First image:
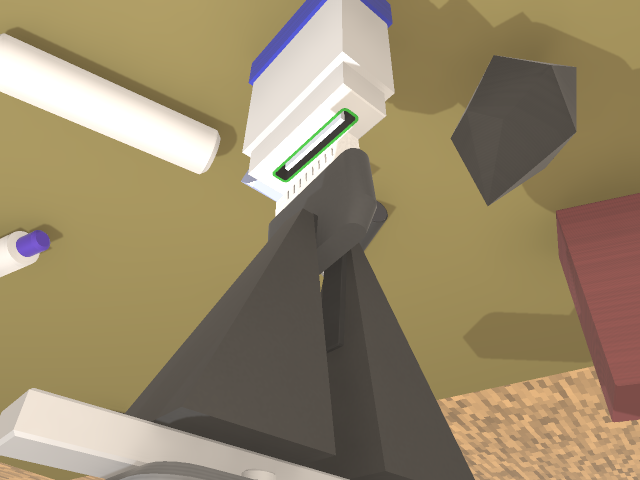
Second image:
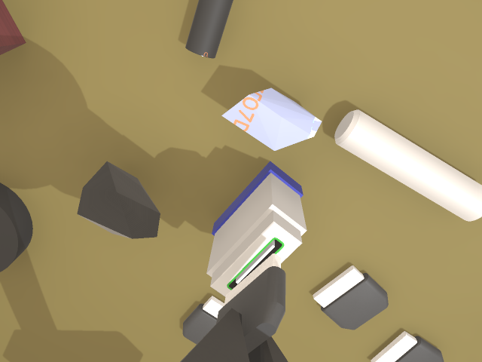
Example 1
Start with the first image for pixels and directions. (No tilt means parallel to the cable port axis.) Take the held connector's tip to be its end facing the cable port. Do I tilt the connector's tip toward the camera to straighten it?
Yes.
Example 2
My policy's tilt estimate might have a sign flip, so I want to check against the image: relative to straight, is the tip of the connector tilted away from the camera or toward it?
The tip is tilted away from the camera.
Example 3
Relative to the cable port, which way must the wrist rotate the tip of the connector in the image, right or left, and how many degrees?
Right, 3 degrees
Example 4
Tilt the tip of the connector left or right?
Right
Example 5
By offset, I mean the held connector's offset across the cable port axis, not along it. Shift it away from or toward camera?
Toward
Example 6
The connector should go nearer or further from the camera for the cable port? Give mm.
Nearer, 0.8 mm.
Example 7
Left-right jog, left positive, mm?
0.8 mm
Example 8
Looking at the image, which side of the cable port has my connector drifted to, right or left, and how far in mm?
Right, 0.8 mm
